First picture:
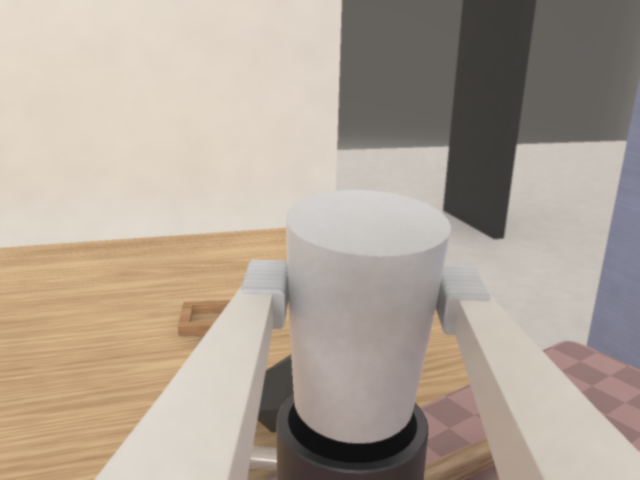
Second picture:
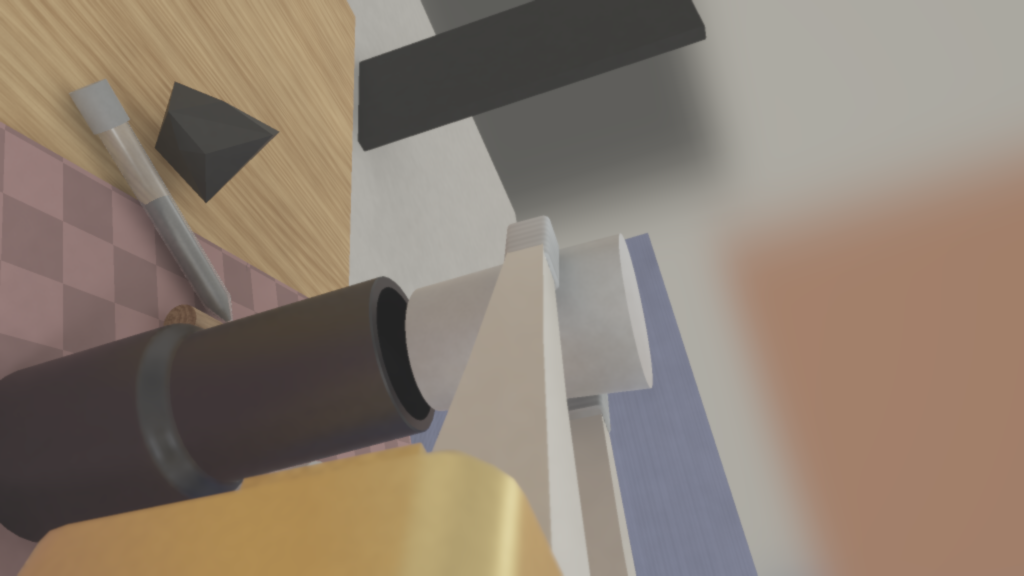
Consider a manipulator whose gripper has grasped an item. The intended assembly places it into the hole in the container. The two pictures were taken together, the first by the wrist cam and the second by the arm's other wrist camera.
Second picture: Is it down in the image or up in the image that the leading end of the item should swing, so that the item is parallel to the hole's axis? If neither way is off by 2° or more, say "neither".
down

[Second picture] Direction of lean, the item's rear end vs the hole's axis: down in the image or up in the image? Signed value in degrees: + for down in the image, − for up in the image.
5

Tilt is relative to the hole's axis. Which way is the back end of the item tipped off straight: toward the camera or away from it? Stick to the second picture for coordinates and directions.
The back end is tipped toward the camera.

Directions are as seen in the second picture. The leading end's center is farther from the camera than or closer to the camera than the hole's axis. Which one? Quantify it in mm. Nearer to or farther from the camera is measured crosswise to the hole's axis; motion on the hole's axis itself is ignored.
closer, 1.0 mm

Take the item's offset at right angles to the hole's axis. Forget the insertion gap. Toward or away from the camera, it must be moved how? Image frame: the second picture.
Away from the camera
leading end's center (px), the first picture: (353, 398)
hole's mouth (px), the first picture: (352, 418)
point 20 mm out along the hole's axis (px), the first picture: (355, 344)
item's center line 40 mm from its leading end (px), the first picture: (365, 244)
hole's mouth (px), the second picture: (406, 352)
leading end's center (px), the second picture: (432, 348)
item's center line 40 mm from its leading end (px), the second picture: (609, 315)
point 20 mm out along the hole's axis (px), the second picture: (490, 329)
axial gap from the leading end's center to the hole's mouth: 6.3 mm
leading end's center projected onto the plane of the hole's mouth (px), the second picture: (405, 356)
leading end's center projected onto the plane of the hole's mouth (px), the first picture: (352, 421)
